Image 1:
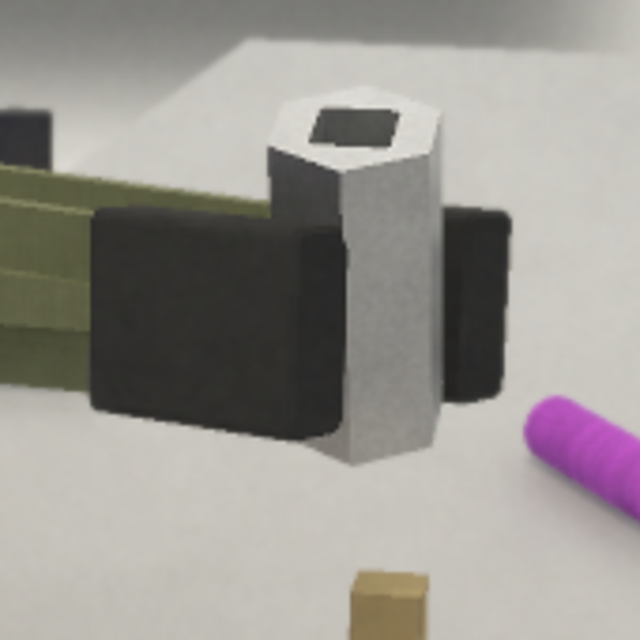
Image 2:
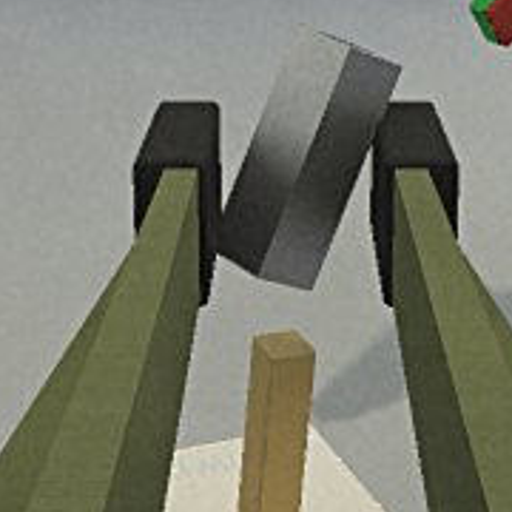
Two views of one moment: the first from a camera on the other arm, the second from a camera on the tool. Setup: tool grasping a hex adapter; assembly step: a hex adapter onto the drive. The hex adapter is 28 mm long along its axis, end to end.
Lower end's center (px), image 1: (364, 420)
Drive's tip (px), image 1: (389, 583)
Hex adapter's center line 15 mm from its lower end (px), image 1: (359, 272)
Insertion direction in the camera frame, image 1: [-0.03, 0.94, 0.34]
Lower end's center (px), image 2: (261, 263)
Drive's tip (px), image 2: (284, 344)
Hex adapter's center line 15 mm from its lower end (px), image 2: (308, 148)
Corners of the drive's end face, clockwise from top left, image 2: (251, 336), (295, 329), (317, 352), (272, 359)
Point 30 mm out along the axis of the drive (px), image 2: (306, 117)
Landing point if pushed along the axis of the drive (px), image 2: (252, 363)
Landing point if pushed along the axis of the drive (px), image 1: (361, 559)

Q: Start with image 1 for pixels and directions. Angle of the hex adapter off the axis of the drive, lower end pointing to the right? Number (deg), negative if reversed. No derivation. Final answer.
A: 3

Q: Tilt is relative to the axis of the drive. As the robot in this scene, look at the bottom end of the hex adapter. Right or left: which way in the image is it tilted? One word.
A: right

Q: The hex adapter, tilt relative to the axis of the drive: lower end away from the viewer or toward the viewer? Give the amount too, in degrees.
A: 18 degrees away

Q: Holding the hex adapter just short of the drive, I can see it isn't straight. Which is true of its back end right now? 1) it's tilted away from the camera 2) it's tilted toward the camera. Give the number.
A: 2

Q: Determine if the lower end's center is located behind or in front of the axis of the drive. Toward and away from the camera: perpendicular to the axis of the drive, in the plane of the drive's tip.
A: Behind

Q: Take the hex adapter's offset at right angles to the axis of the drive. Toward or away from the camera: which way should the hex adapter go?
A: Toward the camera

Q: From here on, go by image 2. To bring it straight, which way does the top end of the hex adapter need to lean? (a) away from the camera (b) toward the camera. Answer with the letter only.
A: b
